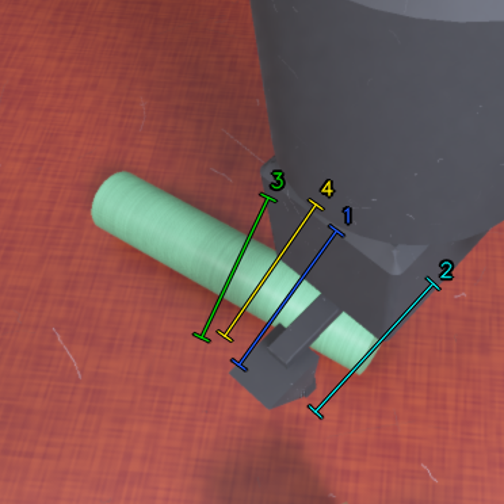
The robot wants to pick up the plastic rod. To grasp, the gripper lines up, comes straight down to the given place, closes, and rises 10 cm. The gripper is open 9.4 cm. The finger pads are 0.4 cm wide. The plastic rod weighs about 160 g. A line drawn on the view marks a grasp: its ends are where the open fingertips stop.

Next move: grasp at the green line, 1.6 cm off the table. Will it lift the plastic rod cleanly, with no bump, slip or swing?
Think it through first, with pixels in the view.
Open fingertips: [201, 337] and [268, 197]
Way in: clear.
The fingers overlap it by 2.1 cm from their tips.
Width at the pads: 3.8 cm
Once gripped, the pads press on it about 10° from head-on.
Weight: about 160 g
Center of mass: [238, 268], 0.3 cm horizontally from the middle of where it's gripped
The pads can hold that.
Answer: Yes.
